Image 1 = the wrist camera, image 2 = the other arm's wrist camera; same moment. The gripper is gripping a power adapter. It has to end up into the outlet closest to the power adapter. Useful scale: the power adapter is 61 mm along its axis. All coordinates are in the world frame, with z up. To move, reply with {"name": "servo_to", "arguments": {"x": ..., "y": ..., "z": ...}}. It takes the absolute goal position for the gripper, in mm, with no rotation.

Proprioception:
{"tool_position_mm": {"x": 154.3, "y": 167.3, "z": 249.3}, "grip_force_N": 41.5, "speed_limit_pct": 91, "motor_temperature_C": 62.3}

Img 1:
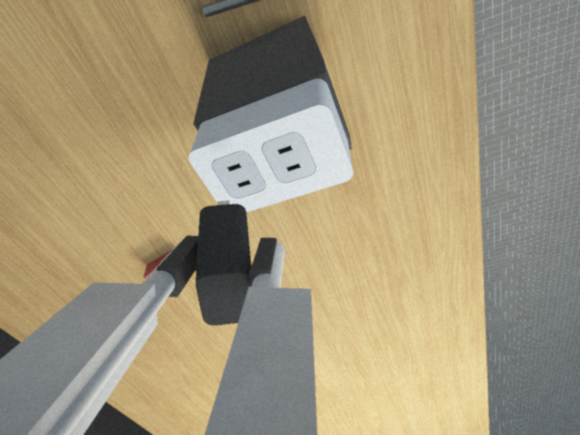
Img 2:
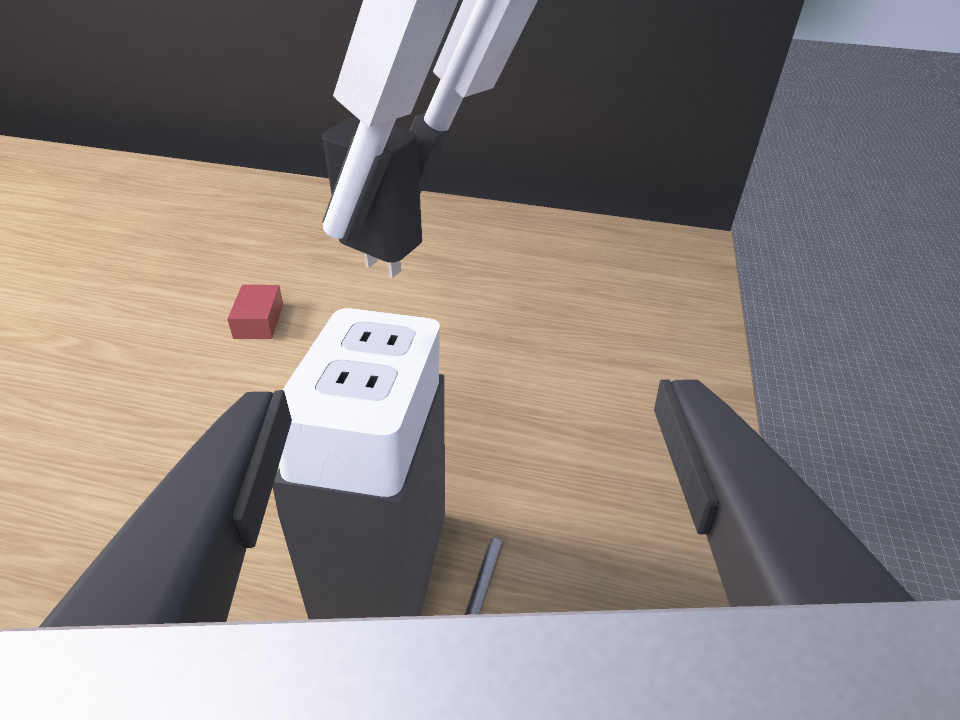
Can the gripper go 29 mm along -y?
{"name": "servo_to", "arguments": {"x": 154.3, "y": 138.3, "z": 249.3}}
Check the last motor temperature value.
62.3 C
